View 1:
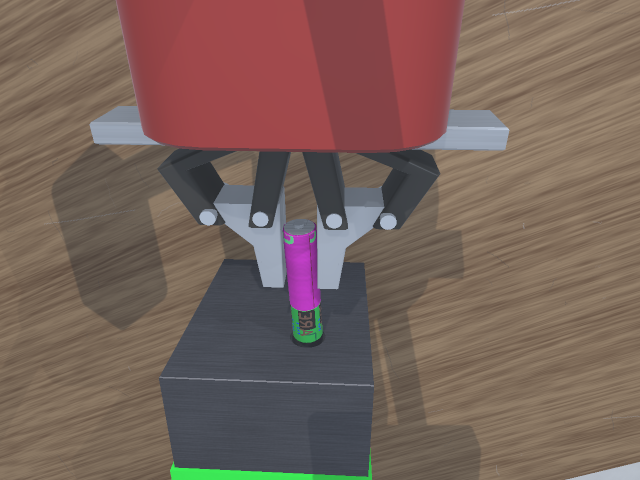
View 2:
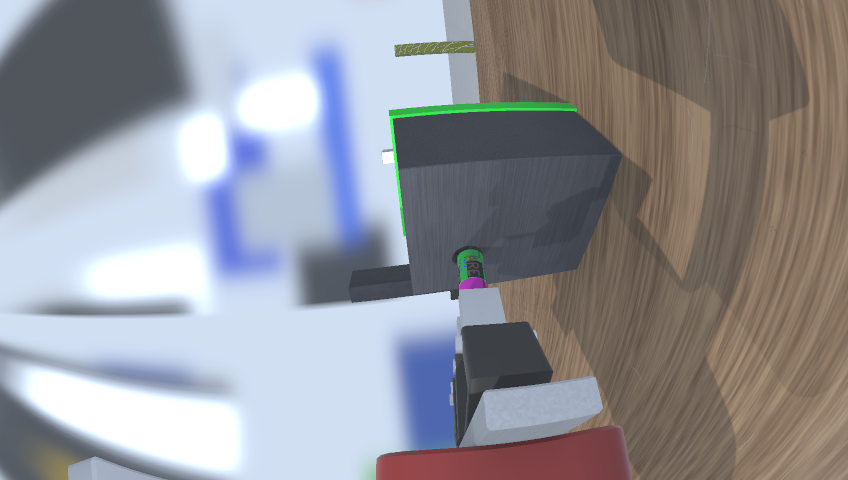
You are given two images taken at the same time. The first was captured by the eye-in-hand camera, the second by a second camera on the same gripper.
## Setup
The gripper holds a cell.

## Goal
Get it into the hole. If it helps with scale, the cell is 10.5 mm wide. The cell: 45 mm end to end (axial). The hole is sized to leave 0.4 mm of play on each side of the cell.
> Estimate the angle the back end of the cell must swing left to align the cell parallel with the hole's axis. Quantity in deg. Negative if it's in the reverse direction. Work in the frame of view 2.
-8
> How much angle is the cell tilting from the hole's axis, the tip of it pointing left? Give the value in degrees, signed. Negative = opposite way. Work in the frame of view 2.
-8
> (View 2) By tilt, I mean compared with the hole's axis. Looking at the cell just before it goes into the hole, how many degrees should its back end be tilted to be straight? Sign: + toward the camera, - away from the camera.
-4°
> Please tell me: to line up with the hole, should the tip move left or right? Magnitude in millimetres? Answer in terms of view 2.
left, 1.0 mm
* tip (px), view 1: [307, 332]
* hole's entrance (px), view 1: [307, 336]
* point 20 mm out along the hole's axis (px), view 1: [307, 287]
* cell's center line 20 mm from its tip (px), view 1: [304, 288]
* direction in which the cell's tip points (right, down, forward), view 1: [0.05, 0.84, 0.53]
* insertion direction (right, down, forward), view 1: [0.00, 0.91, 0.41]
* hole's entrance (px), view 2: [467, 256]
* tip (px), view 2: [470, 257]
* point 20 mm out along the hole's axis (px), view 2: [478, 296]
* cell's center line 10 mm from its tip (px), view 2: [472, 276]
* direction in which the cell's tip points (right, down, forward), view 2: [0.02, -0.69, 0.73]
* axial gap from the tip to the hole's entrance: 0.9 mm
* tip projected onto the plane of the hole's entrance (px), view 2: [469, 256]
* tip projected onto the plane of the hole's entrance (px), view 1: [308, 334]
